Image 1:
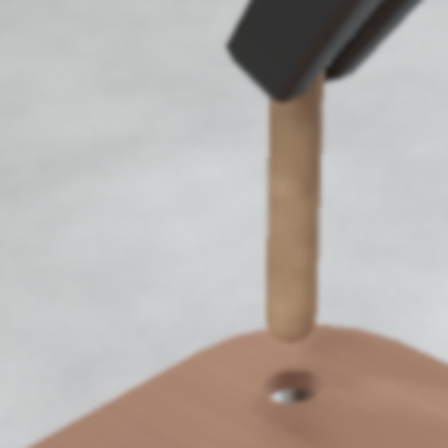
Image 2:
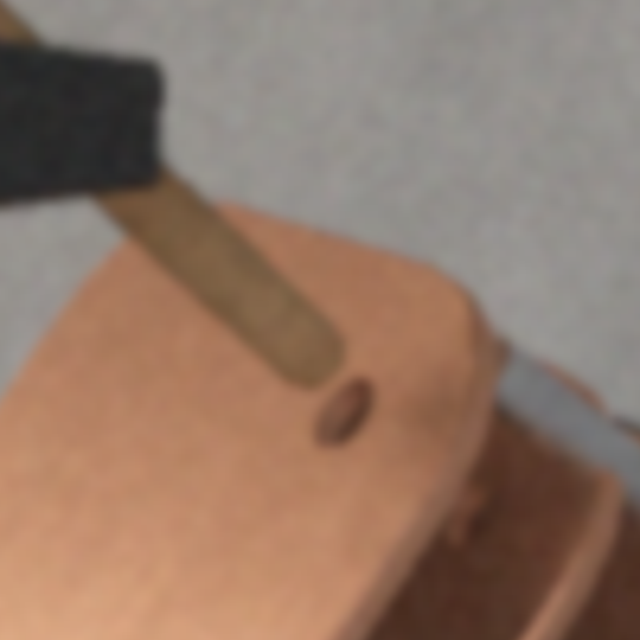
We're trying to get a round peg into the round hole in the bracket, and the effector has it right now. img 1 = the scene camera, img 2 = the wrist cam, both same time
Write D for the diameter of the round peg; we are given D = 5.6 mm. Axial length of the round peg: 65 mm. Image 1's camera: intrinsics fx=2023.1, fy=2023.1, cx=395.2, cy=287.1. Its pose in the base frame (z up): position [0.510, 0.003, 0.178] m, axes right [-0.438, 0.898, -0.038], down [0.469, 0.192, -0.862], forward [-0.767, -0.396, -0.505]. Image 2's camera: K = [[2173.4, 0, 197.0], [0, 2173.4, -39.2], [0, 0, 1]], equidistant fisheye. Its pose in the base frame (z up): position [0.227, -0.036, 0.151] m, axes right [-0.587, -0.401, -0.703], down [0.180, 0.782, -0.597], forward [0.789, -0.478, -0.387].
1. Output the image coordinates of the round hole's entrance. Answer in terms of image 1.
[293, 386]
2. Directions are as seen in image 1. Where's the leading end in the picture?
[290, 340]
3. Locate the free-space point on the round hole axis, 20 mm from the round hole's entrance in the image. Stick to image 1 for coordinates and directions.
[280, 221]
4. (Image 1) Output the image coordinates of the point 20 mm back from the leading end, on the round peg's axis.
[294, 160]
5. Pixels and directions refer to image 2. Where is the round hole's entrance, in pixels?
[344, 413]
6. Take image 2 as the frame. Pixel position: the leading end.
[328, 370]
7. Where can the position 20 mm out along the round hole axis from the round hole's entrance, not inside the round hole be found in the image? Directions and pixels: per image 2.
[155, 272]
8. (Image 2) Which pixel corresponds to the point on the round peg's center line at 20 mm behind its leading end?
[170, 221]
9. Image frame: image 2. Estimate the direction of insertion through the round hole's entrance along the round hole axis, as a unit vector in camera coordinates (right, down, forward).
[0.70, 0.60, 0.39]
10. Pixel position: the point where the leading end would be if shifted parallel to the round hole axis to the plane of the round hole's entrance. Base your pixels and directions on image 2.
[367, 400]
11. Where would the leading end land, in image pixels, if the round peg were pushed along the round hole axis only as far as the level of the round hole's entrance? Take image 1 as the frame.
[293, 374]
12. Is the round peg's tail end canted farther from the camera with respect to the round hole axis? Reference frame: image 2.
No
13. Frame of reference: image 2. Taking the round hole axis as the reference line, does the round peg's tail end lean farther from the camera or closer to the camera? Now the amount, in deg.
Closer, 10°
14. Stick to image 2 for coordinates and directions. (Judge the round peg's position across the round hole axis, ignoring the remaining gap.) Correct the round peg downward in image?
Yes
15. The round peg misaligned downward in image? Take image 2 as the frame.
No
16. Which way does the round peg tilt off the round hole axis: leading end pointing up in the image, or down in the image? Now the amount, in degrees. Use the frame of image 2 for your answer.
Down, 5°
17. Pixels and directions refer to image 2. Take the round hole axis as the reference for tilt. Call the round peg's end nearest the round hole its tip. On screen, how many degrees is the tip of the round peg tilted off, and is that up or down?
5°, down
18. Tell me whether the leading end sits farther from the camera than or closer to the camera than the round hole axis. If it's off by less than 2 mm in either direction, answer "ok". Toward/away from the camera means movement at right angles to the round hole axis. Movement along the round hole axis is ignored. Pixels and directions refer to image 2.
ok
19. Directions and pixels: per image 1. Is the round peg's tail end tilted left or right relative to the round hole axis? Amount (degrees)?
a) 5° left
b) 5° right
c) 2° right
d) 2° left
b
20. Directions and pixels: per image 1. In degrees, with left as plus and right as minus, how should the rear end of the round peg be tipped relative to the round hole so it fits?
+5°
